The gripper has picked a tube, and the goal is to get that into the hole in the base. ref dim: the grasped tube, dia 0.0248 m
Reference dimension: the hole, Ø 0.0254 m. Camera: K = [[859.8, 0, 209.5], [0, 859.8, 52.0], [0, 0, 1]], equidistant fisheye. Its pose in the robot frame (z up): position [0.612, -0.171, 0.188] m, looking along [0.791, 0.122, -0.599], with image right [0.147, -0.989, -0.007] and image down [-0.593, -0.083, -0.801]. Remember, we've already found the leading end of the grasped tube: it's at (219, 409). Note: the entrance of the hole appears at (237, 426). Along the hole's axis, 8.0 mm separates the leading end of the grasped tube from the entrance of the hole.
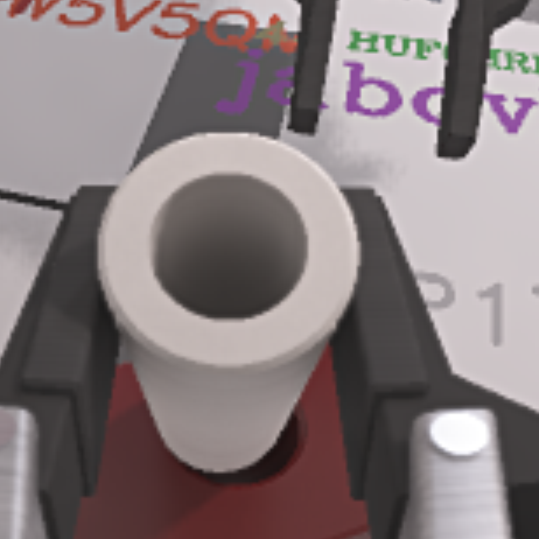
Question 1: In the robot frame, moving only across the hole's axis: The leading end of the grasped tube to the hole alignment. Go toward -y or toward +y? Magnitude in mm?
3 mm -y

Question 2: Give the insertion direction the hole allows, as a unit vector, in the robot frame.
[0.00, 0.00, -1.00]

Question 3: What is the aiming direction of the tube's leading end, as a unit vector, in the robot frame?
[0.33, 0.05, -0.94]

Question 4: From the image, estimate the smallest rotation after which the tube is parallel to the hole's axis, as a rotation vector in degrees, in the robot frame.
[-3, 19, 0]

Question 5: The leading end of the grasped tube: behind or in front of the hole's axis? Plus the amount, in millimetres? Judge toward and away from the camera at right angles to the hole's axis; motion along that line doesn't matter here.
1 mm in front

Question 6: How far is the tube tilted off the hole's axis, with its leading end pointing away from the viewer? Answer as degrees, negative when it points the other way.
20

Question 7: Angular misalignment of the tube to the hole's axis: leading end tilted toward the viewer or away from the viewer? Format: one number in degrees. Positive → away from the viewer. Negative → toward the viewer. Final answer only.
20

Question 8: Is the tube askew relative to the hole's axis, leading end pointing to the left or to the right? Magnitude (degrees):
1° left

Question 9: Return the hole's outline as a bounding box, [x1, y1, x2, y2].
[174, 374, 300, 482]

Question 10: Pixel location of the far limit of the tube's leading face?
(221, 348)

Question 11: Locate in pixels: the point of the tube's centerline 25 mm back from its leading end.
(221, 384)

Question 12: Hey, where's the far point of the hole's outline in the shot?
(237, 374)

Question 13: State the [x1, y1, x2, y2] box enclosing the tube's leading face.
[156, 349, 283, 471]

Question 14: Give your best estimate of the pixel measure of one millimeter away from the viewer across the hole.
4.3

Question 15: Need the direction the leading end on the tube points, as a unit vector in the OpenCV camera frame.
[0.00, 0.55, 0.83]

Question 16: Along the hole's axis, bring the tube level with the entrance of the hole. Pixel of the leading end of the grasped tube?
(219, 428)
